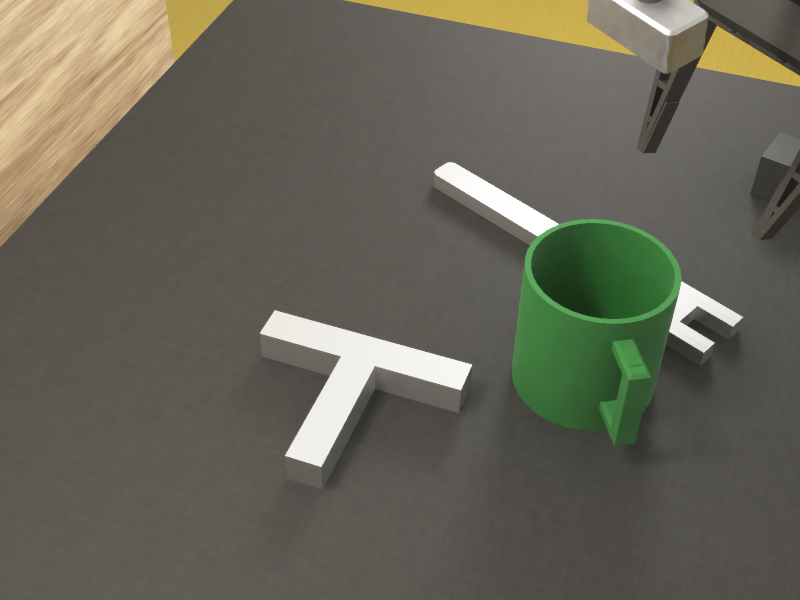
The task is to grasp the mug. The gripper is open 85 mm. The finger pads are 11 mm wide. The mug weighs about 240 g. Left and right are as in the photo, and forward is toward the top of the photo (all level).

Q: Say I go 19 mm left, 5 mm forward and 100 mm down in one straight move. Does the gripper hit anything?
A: No.
